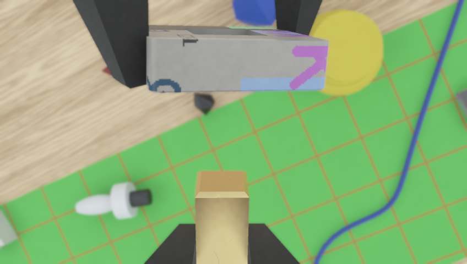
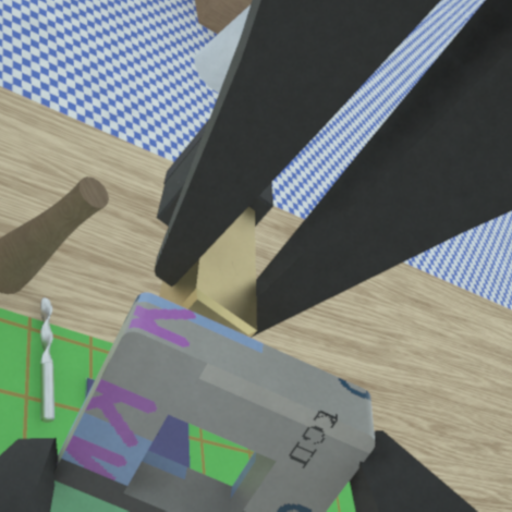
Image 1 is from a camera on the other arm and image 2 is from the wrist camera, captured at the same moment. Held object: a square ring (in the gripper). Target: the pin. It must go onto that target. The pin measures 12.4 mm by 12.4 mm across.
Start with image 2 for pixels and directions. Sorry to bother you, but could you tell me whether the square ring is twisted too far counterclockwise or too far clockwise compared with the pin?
Counterclockwise
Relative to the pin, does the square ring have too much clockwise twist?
No.
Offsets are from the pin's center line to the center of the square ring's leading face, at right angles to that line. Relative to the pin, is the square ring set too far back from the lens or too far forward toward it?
Too far forward toward the lens, 2.2 mm.
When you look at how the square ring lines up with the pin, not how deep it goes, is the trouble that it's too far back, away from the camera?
No
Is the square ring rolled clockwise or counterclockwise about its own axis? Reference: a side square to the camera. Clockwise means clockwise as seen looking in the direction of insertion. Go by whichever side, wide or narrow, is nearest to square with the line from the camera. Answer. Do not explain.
clockwise
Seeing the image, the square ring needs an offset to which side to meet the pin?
The left
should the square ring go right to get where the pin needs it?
no
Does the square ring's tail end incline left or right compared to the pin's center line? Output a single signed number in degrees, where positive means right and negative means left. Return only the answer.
-3.8
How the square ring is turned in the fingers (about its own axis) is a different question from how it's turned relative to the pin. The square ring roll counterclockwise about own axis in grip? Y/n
no
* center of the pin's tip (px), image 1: x=222, y=180
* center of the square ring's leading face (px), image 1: x=222, y=75
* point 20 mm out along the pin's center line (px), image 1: x=222, y=101
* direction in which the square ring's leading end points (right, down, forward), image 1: [-0.04, 0.95, 0.30]
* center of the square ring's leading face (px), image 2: x=206, y=430
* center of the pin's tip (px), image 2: x=203, y=338
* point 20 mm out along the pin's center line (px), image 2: x=196, y=412
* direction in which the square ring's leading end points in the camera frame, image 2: [0.10, -0.47, 0.88]
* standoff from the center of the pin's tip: 26.7 mm
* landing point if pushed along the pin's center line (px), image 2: x=213, y=327
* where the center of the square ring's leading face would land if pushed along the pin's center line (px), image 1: x=221, y=186
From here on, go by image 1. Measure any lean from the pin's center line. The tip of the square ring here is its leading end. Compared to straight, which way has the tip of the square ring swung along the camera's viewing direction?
Toward the camera
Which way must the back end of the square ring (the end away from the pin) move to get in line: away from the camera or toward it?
Toward it
